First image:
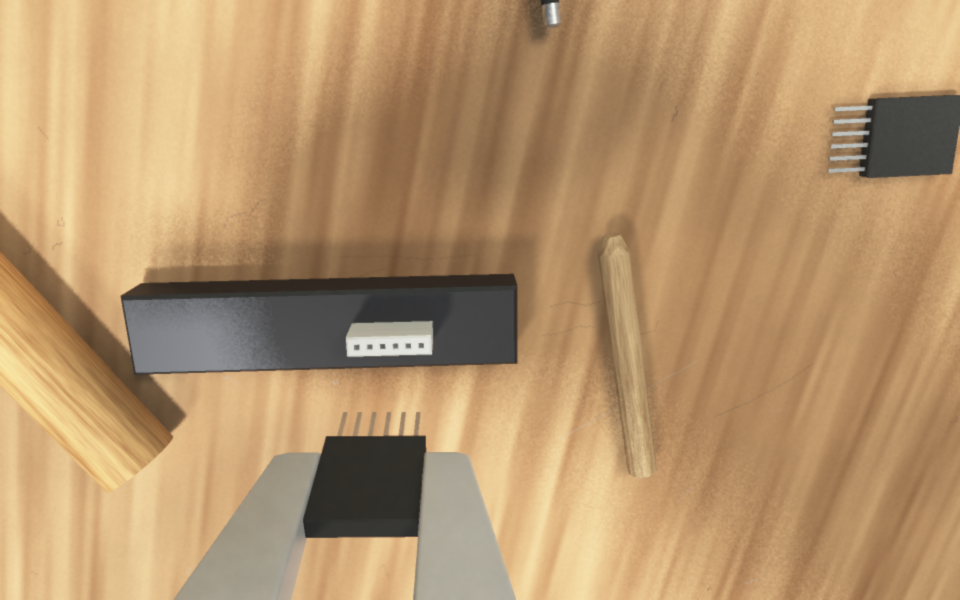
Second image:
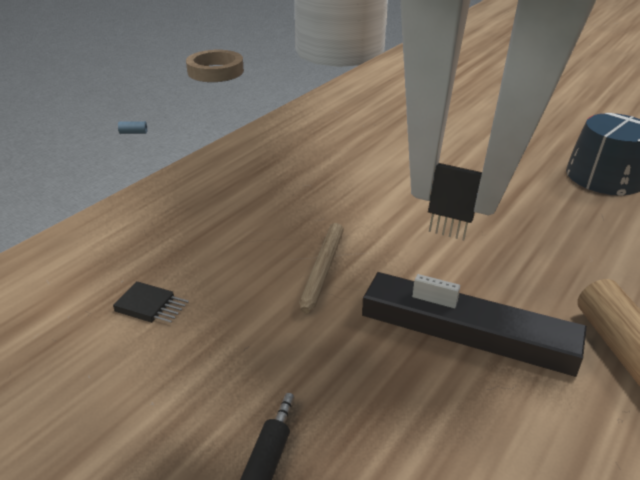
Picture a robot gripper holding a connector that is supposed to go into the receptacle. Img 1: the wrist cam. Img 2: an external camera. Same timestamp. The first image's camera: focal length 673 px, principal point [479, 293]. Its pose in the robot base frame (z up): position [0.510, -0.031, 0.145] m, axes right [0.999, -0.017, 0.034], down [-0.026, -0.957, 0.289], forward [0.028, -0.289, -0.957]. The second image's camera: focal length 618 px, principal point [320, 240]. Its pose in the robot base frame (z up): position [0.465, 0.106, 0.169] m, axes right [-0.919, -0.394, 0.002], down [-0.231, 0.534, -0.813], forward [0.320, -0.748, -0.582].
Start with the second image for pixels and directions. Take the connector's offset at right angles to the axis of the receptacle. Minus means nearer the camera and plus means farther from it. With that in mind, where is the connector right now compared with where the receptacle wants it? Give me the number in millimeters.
+6 mm

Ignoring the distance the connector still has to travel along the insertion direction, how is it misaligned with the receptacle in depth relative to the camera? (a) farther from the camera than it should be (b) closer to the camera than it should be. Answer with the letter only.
a

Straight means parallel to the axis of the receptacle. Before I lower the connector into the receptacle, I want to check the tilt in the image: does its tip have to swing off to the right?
Yes

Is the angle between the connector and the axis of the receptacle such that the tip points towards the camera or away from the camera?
Towards
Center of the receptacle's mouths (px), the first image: [388, 346]
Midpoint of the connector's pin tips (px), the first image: [381, 413]
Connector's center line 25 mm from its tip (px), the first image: [363, 522]
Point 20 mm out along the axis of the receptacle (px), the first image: [377, 389]
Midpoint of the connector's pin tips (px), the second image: [446, 235]
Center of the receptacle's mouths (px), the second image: [437, 281]
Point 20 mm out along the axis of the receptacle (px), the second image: [443, 238]
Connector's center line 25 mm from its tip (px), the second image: [459, 172]
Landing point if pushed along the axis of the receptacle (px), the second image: [440, 273]
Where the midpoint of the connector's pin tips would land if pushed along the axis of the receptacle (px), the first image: [391, 373]
